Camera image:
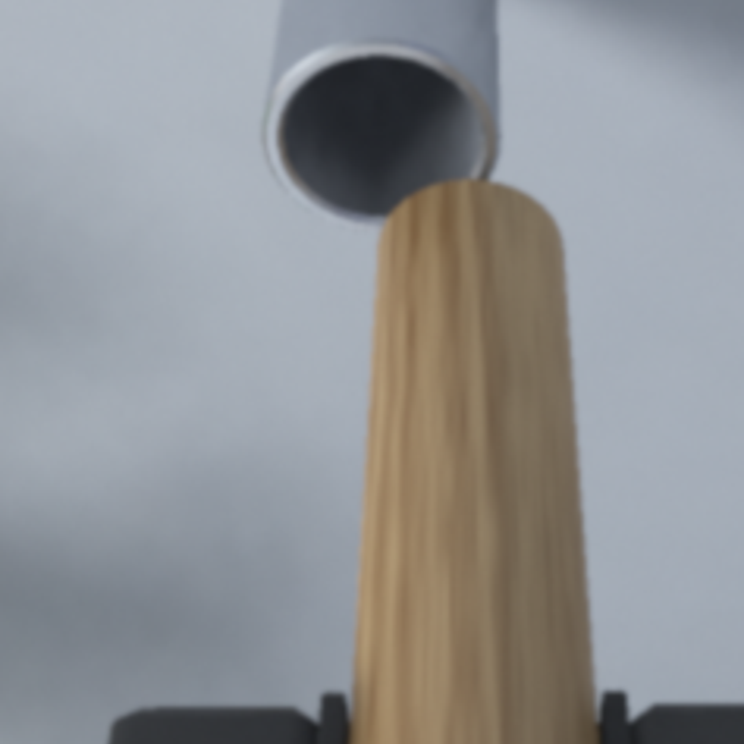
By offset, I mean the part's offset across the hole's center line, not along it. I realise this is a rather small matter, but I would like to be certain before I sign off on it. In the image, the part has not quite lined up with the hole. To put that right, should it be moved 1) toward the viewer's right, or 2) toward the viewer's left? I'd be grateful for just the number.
2

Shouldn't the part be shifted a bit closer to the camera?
Yes
